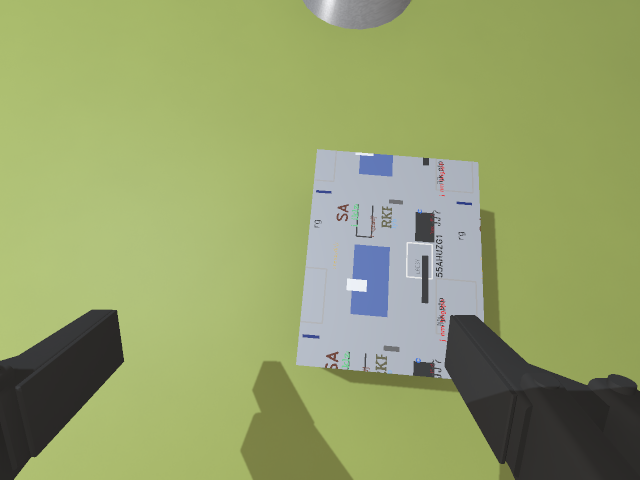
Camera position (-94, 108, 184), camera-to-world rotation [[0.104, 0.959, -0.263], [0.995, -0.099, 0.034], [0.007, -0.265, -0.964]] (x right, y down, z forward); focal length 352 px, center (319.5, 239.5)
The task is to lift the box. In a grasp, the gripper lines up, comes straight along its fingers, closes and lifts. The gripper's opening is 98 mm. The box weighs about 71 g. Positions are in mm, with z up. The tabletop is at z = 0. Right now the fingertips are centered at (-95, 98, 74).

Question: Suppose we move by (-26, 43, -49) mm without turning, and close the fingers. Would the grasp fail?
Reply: No.
